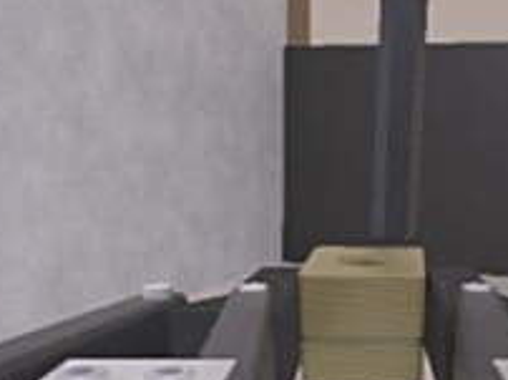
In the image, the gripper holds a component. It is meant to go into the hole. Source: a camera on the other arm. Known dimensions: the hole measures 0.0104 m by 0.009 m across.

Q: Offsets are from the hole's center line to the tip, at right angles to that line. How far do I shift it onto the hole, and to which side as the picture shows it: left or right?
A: 6.0 mm to the left
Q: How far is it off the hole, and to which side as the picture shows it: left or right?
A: 6.0 mm to the right
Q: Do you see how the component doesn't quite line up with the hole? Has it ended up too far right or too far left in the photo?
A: It's ended up too far right.
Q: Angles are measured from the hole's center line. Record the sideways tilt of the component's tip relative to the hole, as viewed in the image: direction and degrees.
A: Left, 2°
